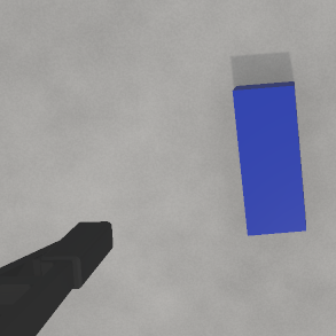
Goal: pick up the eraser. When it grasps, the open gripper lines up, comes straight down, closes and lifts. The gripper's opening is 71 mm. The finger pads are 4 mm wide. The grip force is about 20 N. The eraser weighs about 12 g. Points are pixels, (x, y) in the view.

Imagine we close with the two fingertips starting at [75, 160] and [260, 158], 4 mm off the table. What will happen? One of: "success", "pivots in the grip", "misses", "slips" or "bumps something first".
bumps something first
